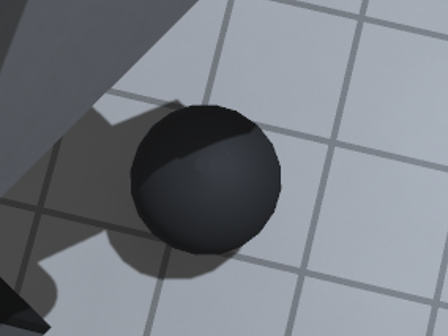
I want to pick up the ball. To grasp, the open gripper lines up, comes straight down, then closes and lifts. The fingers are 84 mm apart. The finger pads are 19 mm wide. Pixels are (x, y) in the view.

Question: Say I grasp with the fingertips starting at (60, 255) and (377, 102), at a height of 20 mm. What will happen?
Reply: It's held firmly, and lifts cleanly.
